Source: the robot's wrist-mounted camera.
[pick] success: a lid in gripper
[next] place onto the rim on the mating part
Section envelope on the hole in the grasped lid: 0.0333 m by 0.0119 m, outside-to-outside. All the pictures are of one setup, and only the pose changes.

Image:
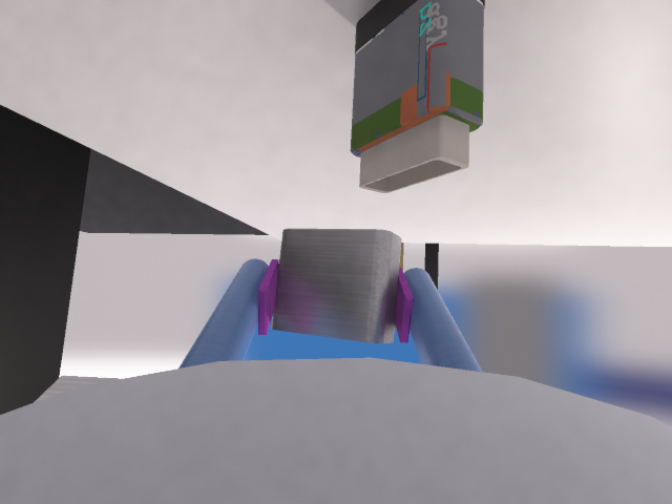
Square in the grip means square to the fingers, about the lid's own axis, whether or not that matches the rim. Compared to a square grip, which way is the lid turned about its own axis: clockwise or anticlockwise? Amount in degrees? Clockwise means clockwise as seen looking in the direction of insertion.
27 deg anticlockwise
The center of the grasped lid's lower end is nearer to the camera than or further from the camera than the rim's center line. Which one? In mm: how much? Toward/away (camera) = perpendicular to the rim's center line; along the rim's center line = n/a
26 mm further
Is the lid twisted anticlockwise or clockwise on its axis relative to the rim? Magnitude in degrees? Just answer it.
31 deg clockwise
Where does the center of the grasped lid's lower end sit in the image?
(340, 233)
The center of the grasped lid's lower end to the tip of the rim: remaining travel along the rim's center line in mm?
10 mm

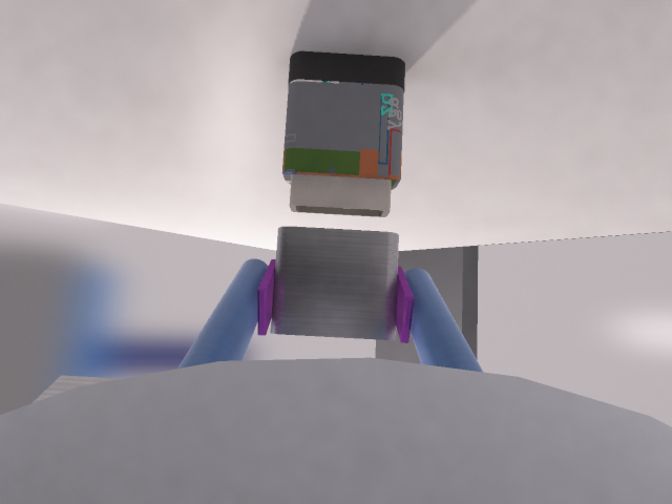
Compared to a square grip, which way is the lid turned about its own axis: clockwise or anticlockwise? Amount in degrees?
0 deg
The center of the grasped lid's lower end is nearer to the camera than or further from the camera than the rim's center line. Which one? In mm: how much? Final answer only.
0 mm
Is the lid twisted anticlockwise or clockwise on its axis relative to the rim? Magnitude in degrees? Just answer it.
0 deg
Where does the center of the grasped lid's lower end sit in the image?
(338, 233)
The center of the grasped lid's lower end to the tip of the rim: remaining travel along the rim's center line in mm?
7 mm

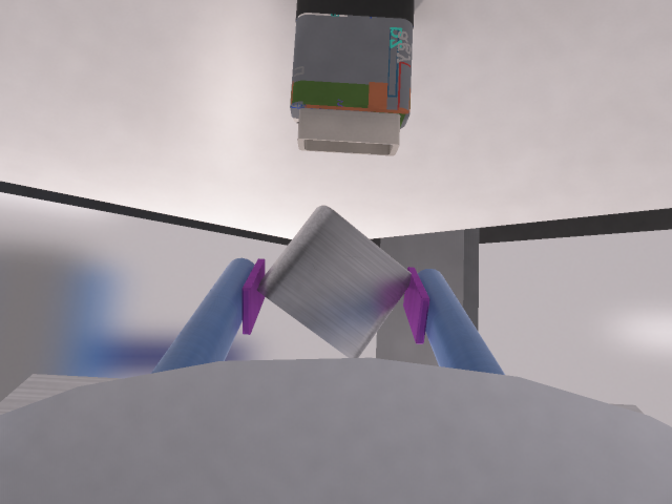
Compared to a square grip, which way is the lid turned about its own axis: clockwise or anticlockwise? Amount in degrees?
16 deg clockwise
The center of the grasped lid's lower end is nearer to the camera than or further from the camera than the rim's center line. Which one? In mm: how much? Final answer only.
5 mm further
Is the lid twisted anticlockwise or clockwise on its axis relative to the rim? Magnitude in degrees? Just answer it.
16 deg clockwise
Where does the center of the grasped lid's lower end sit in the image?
(365, 242)
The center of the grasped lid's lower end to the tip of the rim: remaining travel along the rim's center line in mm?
29 mm
